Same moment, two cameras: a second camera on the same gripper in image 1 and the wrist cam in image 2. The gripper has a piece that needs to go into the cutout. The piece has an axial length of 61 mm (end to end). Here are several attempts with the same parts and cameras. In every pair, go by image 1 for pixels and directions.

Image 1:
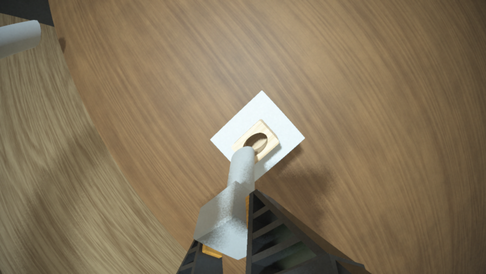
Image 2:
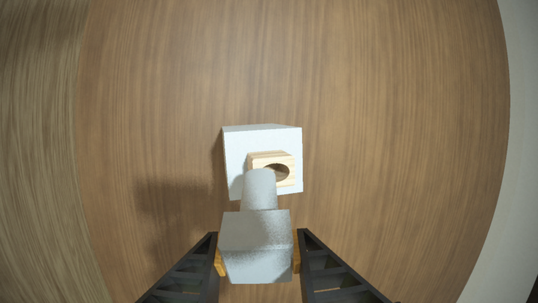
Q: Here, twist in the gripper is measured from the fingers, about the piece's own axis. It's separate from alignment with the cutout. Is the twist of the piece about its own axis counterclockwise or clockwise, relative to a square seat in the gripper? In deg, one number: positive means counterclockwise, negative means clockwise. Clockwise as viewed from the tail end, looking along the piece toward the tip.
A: 0

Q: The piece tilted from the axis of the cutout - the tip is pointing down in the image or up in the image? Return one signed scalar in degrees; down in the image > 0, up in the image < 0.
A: -21

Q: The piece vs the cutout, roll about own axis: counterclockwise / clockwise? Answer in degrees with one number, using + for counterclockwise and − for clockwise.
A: 2
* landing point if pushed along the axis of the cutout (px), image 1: (243, 154)
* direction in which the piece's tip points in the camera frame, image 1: [0.05, -0.49, 0.87]
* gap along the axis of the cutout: 3.7 mm

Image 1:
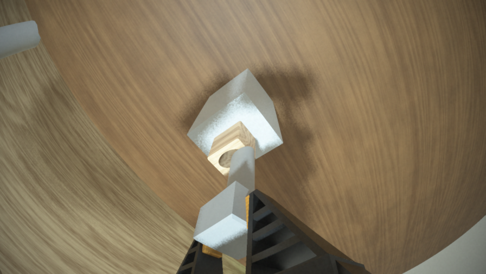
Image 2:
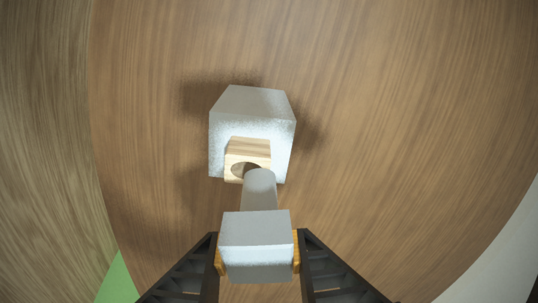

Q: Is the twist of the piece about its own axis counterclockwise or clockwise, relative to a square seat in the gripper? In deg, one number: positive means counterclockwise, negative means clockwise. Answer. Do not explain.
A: 0

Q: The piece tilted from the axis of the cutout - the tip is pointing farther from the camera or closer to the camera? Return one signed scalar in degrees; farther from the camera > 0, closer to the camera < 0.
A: 0

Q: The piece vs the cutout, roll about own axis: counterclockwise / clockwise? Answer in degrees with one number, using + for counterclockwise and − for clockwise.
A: 10
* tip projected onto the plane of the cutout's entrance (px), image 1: (242, 155)
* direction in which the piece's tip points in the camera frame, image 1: [0.05, -0.49, 0.87]
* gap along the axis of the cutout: 0.1 mm
